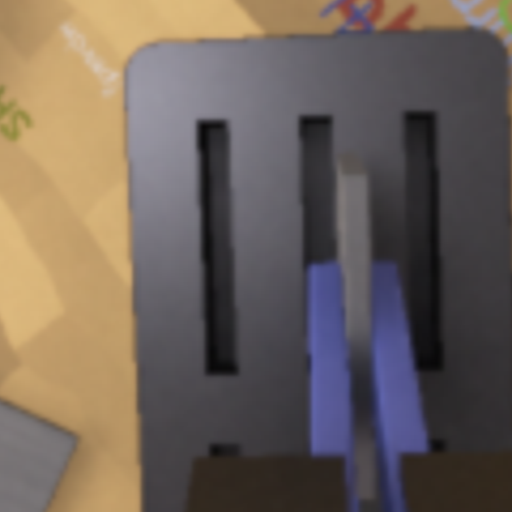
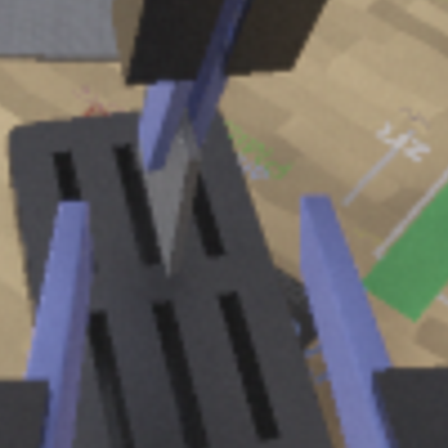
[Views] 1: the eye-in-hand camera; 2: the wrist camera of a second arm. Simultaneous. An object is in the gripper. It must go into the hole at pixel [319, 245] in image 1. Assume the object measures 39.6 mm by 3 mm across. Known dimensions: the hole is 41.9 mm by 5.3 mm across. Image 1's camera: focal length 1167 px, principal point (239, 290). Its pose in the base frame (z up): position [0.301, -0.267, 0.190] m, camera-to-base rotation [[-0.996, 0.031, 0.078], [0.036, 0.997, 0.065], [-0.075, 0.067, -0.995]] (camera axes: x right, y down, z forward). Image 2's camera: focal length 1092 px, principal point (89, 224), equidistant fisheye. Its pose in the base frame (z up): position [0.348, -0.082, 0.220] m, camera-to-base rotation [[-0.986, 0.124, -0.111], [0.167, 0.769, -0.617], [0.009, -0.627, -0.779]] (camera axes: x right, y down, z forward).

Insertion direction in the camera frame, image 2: [-0.01, 0.63, 0.78]
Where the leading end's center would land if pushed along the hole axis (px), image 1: (348, 275)

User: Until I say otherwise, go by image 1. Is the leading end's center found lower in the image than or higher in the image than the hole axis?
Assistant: Lower
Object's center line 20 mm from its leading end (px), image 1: (352, 298)

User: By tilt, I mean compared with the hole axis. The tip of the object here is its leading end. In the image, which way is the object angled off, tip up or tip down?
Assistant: Tip up

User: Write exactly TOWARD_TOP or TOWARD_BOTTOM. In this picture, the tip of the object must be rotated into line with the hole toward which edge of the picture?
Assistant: TOWARD_BOTTOM
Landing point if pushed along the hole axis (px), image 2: (156, 215)

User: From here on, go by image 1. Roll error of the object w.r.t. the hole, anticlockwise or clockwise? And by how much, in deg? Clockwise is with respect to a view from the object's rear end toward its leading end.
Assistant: 0 deg
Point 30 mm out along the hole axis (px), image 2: (141, 122)
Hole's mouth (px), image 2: (136, 202)
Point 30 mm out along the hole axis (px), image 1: (318, 251)
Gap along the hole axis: 2 mm
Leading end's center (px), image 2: (157, 209)
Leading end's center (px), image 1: (348, 276)
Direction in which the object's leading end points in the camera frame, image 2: [-0.03, 0.54, 0.84]
